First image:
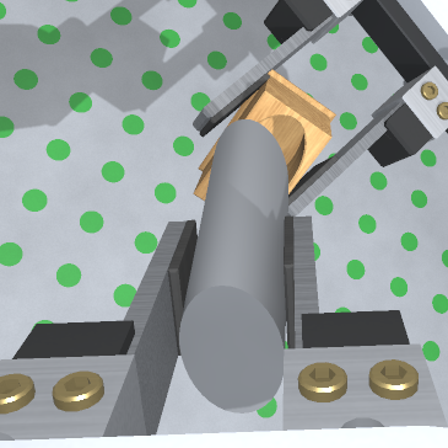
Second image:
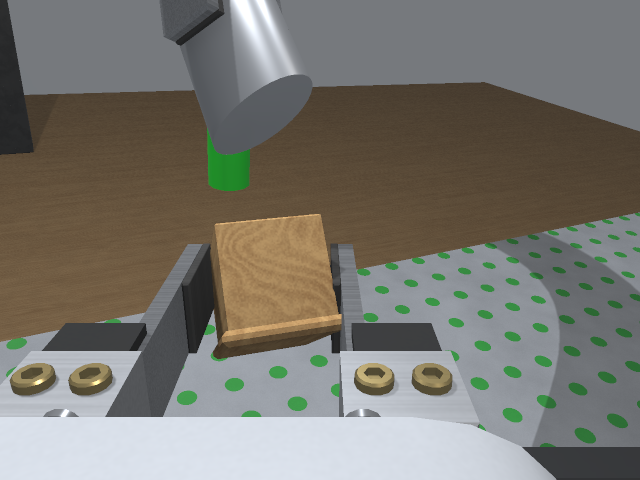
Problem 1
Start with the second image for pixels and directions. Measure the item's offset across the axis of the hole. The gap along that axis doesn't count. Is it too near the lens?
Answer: Yes
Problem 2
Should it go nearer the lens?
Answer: No
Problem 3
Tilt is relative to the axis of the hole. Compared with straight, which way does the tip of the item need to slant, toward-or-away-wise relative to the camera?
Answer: Away from the camera
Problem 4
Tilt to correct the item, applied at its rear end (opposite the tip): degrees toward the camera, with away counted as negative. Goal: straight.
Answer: 9°
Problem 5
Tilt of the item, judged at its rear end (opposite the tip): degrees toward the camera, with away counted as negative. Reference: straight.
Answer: -9°
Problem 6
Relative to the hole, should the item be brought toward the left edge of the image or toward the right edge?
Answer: It should be brought toward the left edge.
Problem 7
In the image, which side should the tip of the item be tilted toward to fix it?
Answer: Left
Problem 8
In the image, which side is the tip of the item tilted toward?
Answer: Right
